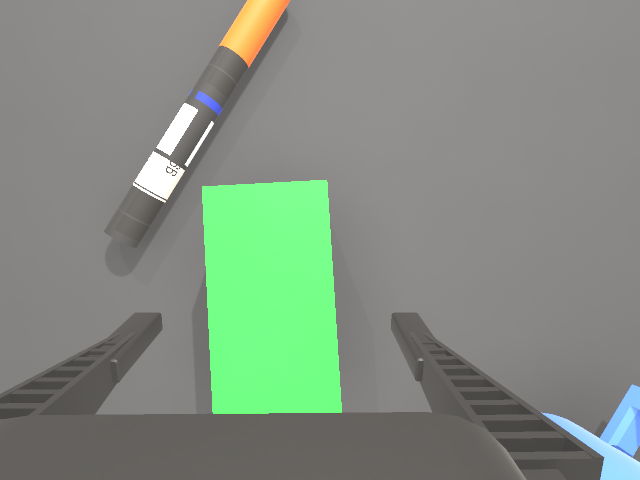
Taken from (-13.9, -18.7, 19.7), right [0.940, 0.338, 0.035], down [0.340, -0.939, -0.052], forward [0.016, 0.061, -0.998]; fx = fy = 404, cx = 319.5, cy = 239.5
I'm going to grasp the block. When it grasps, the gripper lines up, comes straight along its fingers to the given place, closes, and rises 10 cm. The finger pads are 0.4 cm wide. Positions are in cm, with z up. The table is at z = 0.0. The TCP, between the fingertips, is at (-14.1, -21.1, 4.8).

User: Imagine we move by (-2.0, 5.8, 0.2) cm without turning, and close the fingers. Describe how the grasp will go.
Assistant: The fingers miss it, and close on air.

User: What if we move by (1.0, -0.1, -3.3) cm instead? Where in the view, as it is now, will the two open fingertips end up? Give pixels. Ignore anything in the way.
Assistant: (209, 319) and (395, 319)

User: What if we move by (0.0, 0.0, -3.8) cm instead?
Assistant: (191, 309) and (373, 309)

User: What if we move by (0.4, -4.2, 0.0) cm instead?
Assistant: (130, 437) and (362, 435)

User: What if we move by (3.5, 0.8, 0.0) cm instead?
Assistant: (260, 331) and (485, 331)

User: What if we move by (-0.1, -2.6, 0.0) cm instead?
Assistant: (135, 389) and (366, 387)

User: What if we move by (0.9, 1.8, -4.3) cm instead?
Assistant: (227, 277) and (402, 278)
